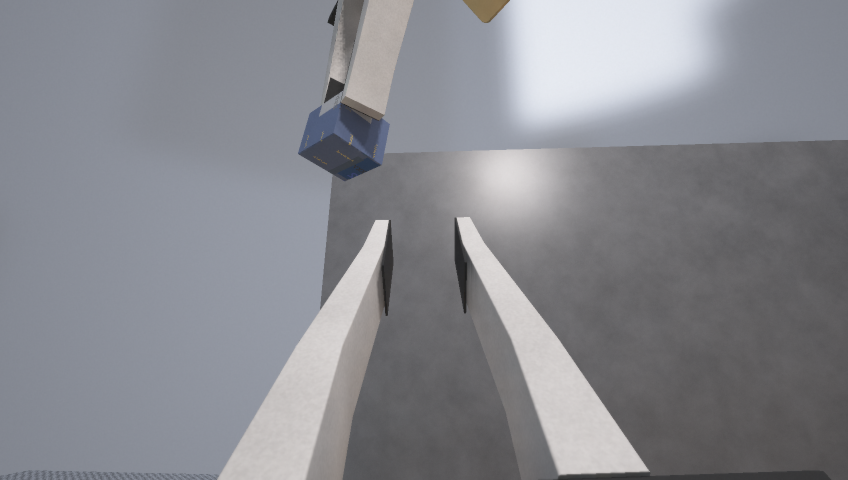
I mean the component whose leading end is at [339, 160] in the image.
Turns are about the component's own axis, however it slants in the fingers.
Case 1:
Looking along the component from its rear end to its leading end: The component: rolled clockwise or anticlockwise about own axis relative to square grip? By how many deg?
15 deg anticlockwise
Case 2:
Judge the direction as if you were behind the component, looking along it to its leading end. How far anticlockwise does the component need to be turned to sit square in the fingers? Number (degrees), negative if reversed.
-15
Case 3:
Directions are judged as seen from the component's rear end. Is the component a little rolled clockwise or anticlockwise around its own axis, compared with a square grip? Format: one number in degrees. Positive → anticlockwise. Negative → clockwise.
+15
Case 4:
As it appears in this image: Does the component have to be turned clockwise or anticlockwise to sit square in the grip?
Anticlockwise
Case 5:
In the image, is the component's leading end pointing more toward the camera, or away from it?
Toward
